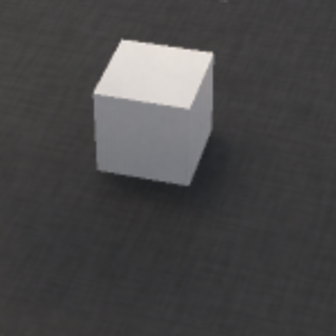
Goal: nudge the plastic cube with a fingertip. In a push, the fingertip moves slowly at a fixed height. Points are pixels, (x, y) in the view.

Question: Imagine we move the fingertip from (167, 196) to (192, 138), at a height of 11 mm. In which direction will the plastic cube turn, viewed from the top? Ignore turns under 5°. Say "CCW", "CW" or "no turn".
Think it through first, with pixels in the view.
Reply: In the view, it goes mostly up.
The center of mass is at (155, 112). Projected to the push's height, it's at (155, 129).
The push's line passes right of the center of mass.
Pushing up, right of the center of mass, turns it counterclockwise.
Answer: CCW
